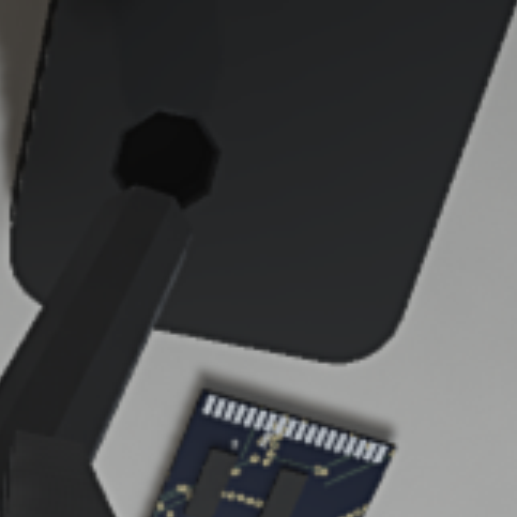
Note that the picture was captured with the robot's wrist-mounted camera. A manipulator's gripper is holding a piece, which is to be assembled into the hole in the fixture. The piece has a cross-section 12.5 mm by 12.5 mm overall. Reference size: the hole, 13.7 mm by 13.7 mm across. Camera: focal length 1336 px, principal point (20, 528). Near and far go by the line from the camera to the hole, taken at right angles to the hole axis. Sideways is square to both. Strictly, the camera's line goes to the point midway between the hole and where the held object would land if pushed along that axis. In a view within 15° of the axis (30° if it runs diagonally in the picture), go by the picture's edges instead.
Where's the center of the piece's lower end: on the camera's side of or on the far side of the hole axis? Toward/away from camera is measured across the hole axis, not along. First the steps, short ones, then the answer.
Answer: Tip at (144, 230), hole at (165, 162)
Gap along the axis ≈ 21.9 mm
Pushed straight in, it lands at (132, 187)
Its miss has a component of 12.0 px away from the camera
Scale that way ≈ 6.66 px/mm
Offset = 12.0 / 6.66 = 1.8 mm
Final answer: Far side

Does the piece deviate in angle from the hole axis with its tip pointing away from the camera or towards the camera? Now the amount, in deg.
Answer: 3° towards

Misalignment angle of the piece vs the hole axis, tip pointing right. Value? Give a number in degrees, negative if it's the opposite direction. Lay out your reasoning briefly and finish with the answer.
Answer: Tip at (144, 230)
30 mm back along its center line: (86, 342)
If it were straight, that would be at (165, 307)
The difference has a component of 86.9 px left
At about 8.64 px/mm, that's 86.9 / 8.64 = 10.1 mm
Its rear end leans asin(10.1 / 30) = 20° that way, so its tip points right
Final answer: 20

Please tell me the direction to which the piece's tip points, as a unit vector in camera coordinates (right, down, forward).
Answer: [0.30, -0.60, 0.74]

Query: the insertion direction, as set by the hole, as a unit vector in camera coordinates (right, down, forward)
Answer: [0.00, -0.49, 0.87]

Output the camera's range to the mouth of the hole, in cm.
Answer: 20.6 cm
